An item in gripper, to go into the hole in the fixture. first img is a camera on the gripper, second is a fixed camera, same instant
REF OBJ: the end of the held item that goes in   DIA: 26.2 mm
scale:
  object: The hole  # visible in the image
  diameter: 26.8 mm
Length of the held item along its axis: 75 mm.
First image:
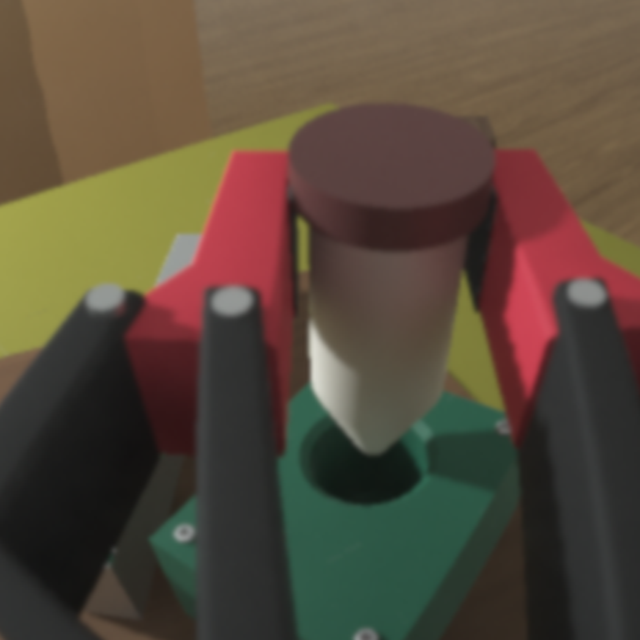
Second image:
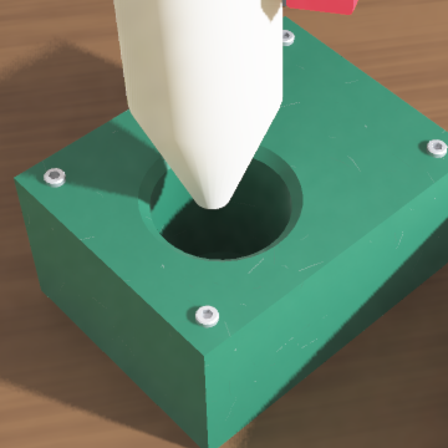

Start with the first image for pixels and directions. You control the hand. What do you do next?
Tilt the item's tail end 4 deg to the left and 5 deg further from the camera, pivoting on its leading end. Shift the item 1.1 mm to the left and 1.7 mm nearer to the camera. Then push it straight in.
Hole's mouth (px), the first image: (368, 452)
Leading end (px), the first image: (373, 442)
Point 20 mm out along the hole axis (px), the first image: (365, 391)
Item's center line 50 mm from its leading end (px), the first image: (384, 274)
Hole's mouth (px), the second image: (220, 196)
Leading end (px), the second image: (212, 197)
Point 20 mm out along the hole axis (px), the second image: (219, 119)
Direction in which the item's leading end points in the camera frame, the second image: [-0.01, 0.67, 0.74]
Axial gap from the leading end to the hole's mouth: 1.5 mm
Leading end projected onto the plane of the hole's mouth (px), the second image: (212, 202)
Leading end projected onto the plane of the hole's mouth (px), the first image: (373, 446)
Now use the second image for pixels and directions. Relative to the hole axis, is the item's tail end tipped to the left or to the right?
Left
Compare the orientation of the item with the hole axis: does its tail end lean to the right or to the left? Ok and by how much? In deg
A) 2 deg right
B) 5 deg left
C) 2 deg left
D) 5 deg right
C
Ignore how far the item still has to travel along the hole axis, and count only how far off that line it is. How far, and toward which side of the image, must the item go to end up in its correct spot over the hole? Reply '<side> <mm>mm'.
right 1.6mm
